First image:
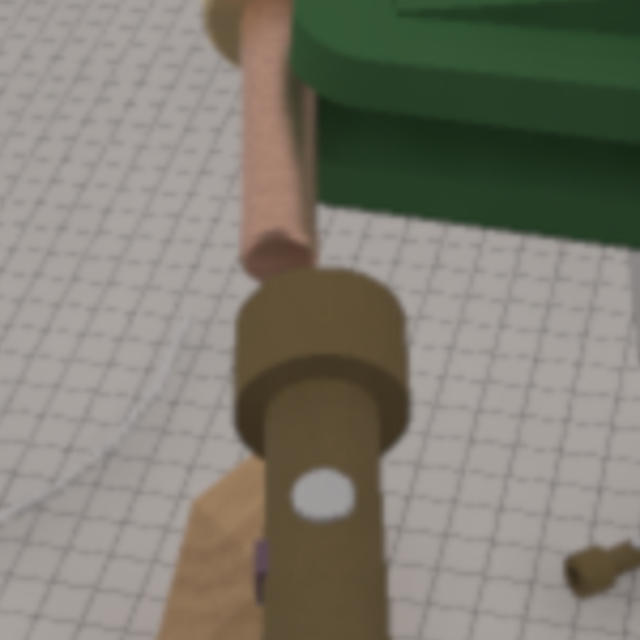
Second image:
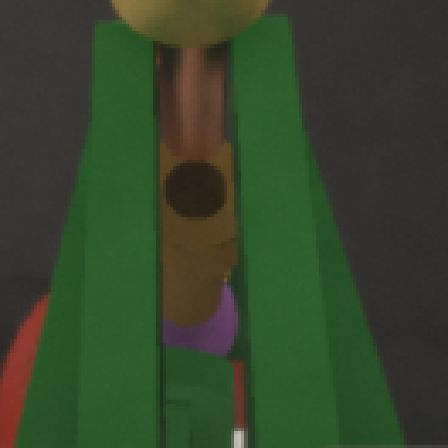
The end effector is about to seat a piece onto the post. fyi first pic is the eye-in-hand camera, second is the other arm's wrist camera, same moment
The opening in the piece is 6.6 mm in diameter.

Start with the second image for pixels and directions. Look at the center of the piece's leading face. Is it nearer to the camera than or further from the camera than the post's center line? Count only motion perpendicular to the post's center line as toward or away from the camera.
nearer
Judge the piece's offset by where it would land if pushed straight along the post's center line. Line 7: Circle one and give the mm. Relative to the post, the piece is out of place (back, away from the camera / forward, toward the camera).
Forward, toward the camera, 3.1 mm
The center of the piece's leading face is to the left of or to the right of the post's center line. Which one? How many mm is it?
right, 0.1 mm
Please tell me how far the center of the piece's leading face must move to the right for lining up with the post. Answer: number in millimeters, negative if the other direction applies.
-0.1
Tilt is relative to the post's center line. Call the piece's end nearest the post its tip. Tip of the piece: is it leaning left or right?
Right.
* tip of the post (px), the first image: (279, 262)
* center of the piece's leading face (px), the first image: (320, 328)
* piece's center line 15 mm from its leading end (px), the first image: (323, 486)
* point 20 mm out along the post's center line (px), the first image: (280, 474)
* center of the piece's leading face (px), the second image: (196, 189)
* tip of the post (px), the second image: (193, 135)
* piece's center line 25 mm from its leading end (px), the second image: (188, 272)
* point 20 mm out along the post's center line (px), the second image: (195, 213)
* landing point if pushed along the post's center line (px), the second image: (195, 163)
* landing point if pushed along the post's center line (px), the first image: (318, 265)
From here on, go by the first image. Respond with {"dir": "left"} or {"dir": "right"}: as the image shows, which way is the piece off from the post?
{"dir": "right"}
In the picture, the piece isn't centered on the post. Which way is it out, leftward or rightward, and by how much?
Rightward, 3.1 mm
